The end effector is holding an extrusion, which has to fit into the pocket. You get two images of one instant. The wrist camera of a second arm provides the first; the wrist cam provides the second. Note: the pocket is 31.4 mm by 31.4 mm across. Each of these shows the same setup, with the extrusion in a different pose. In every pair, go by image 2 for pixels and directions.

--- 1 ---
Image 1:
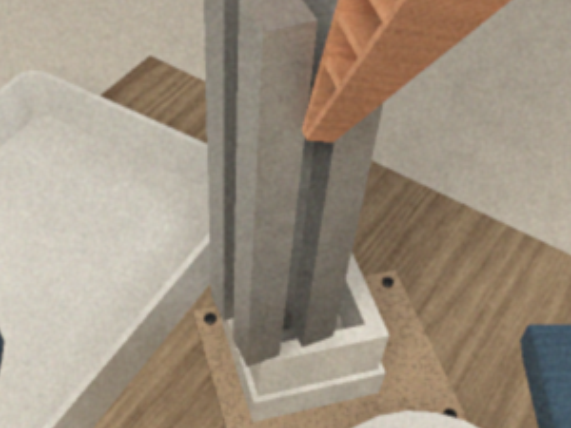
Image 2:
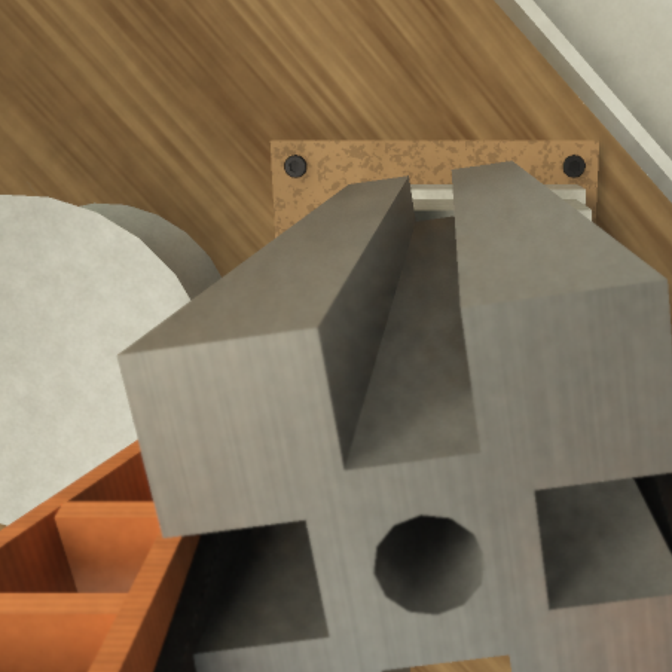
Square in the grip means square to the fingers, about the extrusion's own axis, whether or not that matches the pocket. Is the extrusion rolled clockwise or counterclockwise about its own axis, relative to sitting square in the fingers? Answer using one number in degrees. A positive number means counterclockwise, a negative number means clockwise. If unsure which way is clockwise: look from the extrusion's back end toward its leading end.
+8
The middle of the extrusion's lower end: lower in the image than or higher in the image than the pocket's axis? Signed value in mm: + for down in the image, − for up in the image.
-13.8
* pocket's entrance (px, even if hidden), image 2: (474, 323)
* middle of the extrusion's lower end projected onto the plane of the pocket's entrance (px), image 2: (441, 252)
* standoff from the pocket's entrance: 2.2 mm

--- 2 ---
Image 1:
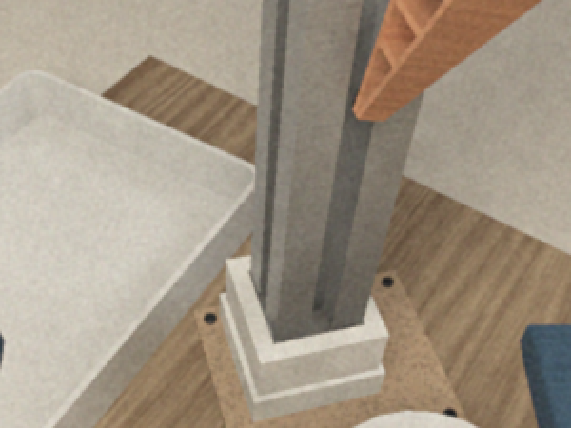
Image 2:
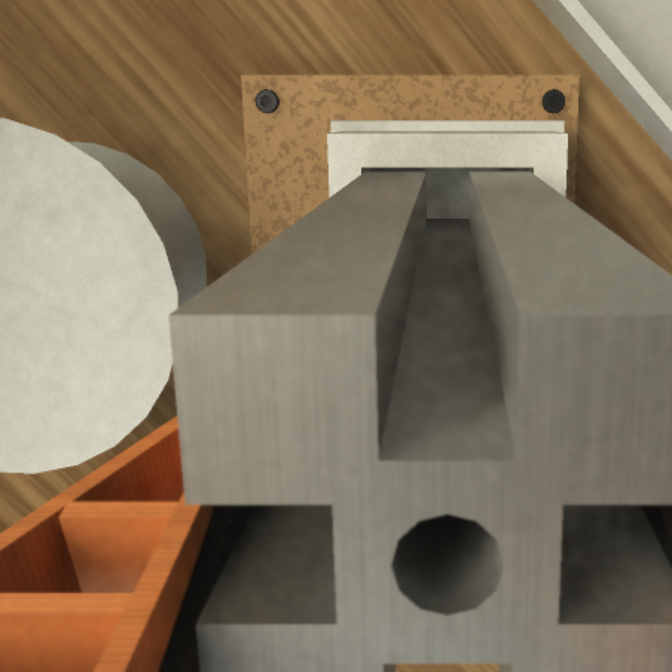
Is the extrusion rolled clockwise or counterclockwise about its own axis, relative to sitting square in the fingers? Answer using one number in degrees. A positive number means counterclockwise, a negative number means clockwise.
0
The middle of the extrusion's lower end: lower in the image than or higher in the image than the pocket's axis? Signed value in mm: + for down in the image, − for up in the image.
0.0
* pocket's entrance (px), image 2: (447, 253)
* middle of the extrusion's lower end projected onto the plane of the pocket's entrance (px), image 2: (447, 253)
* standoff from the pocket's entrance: 0.6 mm

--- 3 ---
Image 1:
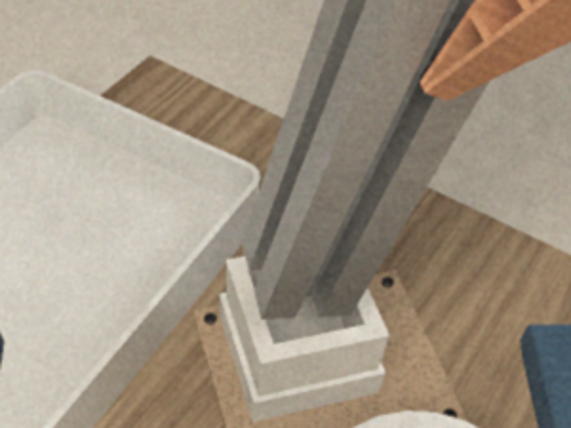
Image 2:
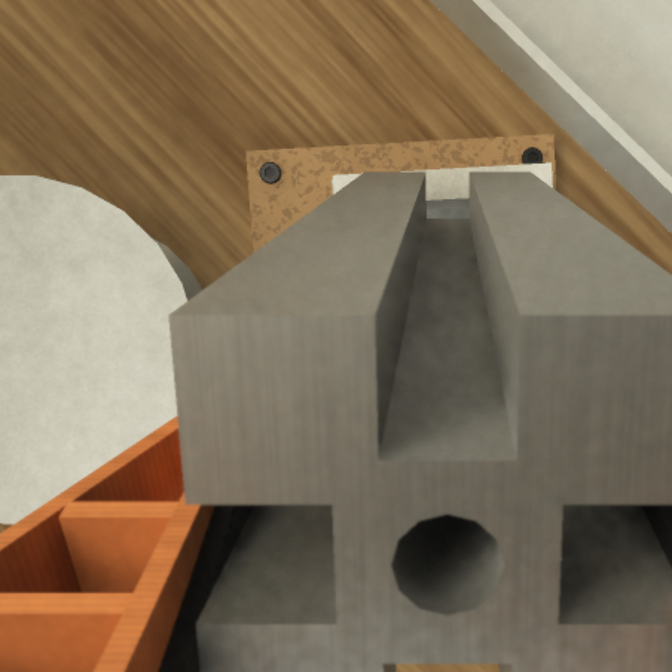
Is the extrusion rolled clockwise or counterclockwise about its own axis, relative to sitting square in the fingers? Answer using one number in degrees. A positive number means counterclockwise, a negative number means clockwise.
0
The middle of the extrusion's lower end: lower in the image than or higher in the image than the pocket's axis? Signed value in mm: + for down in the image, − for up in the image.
-4.5
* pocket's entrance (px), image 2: (449, 278)
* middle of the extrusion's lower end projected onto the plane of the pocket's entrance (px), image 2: (445, 256)
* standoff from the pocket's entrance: 11.4 mm

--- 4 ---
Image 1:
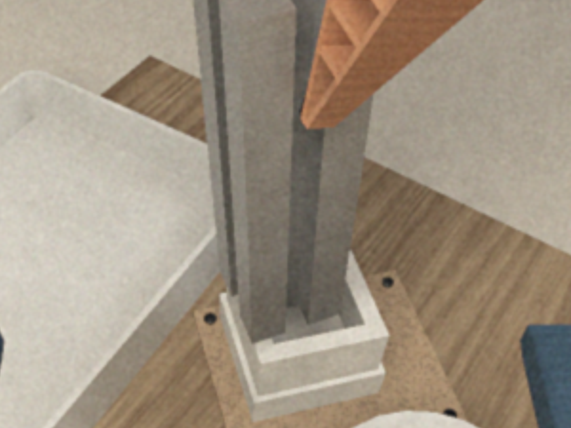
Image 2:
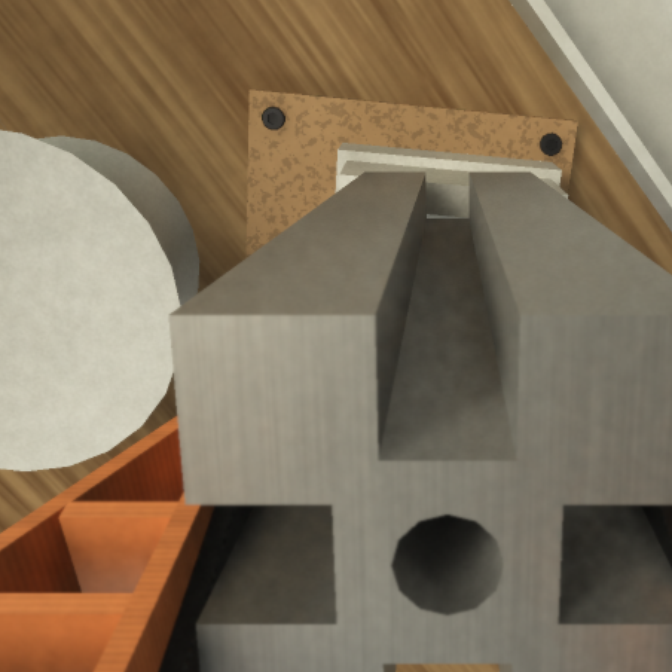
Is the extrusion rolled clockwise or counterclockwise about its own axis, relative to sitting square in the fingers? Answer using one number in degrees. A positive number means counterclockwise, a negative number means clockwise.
0
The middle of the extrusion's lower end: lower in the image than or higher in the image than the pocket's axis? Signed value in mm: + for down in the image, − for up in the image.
-9.8
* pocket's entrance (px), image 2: (444, 295)
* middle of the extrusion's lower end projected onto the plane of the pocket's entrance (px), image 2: (446, 246)
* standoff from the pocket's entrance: 6.2 mm
